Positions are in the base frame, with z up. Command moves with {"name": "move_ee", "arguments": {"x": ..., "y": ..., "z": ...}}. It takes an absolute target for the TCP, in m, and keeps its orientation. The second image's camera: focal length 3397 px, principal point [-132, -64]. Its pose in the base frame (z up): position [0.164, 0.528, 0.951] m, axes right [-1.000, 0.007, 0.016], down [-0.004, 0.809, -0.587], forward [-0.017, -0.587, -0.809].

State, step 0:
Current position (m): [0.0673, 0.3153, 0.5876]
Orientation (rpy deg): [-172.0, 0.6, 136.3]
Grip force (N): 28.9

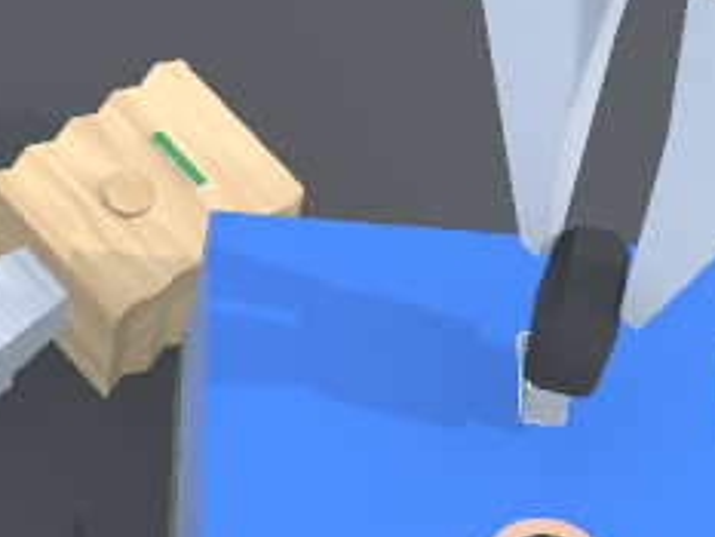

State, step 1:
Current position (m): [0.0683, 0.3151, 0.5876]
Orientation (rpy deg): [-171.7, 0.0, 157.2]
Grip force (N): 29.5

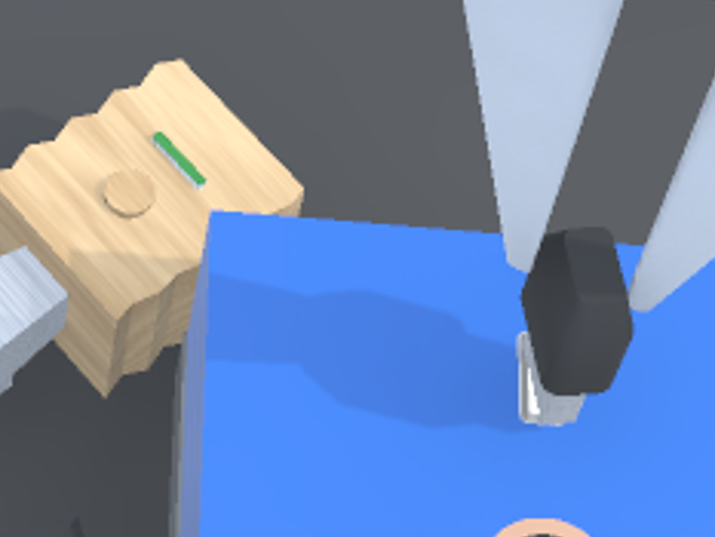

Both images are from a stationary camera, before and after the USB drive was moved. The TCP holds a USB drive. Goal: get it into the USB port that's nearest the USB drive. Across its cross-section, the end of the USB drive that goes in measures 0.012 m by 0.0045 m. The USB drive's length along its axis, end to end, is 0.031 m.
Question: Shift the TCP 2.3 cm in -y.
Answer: {"name": "move_ee", "arguments": {"x": 0.0683, "y": 0.2921, "z": 0.5876}}
